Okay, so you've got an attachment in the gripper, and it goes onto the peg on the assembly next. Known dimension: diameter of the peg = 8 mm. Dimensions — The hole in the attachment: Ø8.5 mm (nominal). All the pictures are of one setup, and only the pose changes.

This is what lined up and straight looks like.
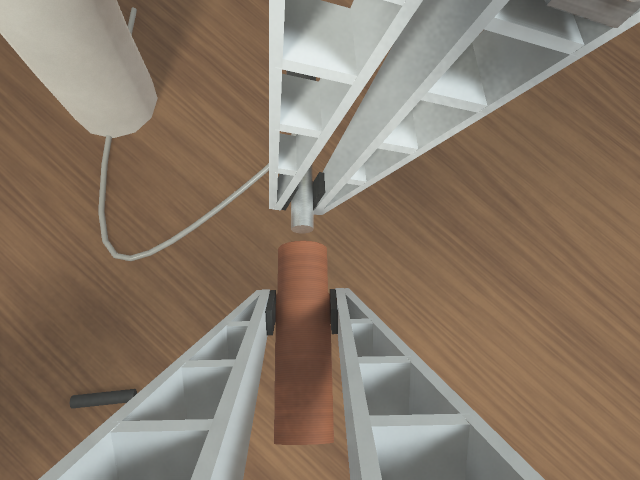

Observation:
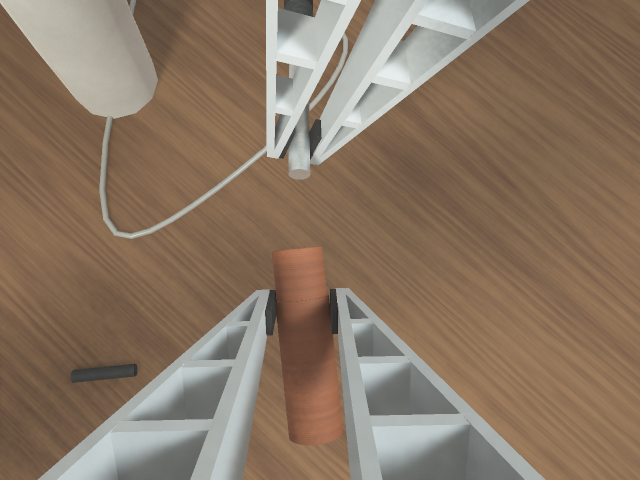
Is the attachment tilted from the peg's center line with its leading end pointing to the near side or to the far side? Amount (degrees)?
19.6° to the near side
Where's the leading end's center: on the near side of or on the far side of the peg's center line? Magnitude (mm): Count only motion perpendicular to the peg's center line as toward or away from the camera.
2.7 mm to the near side
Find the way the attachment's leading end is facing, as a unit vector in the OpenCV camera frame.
[-0.10, -0.99, 0.01]
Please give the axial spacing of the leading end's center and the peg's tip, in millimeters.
29.6

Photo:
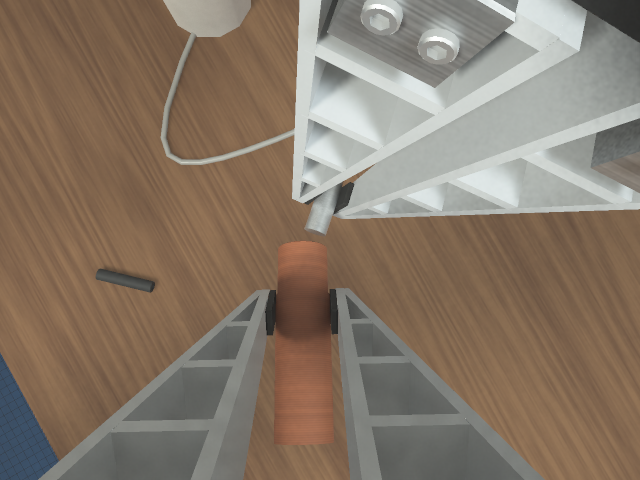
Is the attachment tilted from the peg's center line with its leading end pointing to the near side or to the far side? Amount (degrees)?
12.1° to the far side
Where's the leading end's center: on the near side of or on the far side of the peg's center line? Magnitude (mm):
0.9 mm to the near side
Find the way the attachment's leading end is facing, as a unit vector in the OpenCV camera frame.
[-0.02, -0.94, 0.35]
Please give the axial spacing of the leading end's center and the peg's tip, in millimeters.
7.2

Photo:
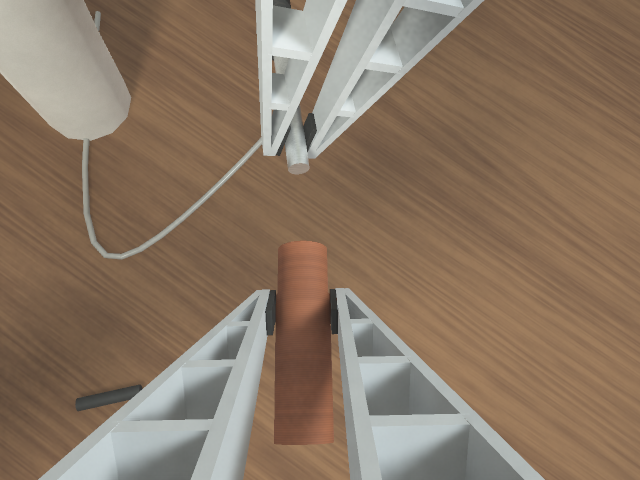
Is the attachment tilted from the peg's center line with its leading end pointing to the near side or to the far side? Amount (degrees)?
0.7° to the near side
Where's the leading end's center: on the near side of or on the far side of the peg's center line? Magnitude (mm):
2.5 mm to the far side
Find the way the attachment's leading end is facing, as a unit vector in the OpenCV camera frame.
[-0.02, -0.94, 0.35]
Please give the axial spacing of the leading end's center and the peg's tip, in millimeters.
30.4

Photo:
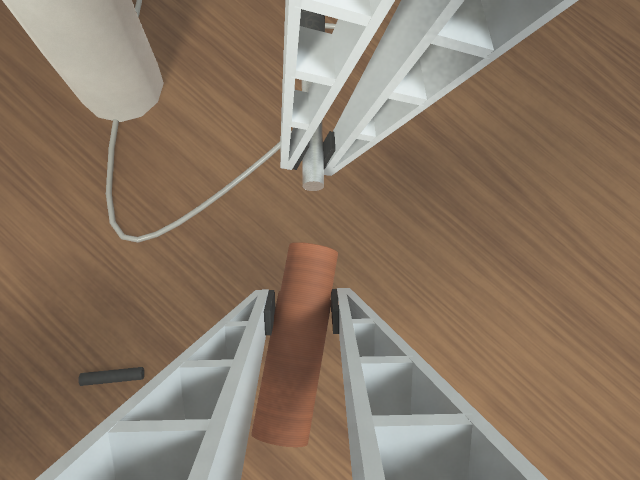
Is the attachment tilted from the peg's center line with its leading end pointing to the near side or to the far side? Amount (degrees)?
8.7° to the near side
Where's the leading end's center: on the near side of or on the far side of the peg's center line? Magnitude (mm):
2.5 mm to the near side
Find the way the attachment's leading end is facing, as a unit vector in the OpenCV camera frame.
[0.17, -0.96, 0.20]
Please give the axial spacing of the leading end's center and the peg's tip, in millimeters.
25.1

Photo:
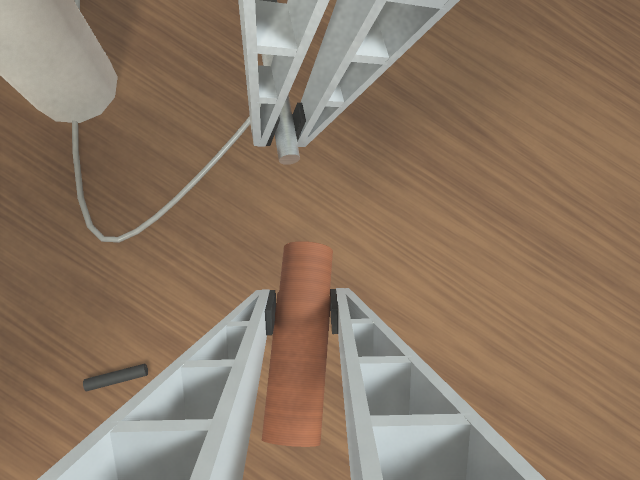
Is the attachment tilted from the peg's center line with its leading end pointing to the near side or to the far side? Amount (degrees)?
0.0°
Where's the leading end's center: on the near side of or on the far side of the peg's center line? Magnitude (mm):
0.8 mm to the near side
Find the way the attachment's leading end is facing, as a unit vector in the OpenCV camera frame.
[0.08, -0.95, 0.29]
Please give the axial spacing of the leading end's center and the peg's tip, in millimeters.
35.3

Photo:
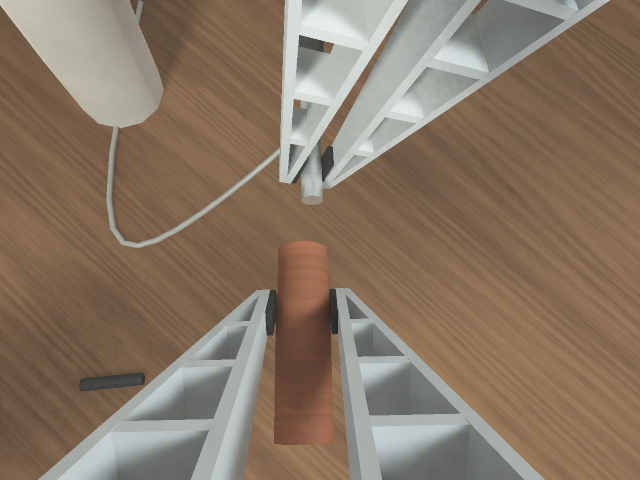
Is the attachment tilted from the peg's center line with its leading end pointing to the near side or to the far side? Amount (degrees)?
0.0°
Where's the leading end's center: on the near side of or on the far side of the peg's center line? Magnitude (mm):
3.5 mm to the near side
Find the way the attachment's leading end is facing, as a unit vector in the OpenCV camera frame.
[-0.02, -0.94, 0.35]
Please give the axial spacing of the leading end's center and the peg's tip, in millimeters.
20.3

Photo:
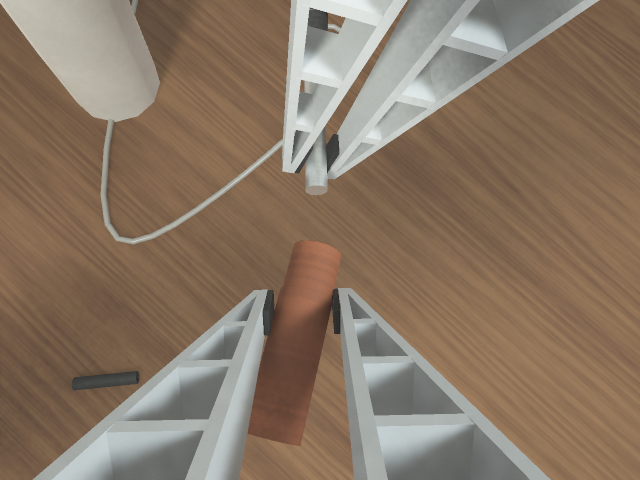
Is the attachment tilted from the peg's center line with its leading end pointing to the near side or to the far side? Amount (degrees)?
1.6° to the far side
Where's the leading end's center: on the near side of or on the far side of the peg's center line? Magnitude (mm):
4.3 mm to the far side
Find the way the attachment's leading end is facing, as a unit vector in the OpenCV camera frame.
[0.22, -0.90, 0.36]
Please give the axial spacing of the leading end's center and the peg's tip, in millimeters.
21.2
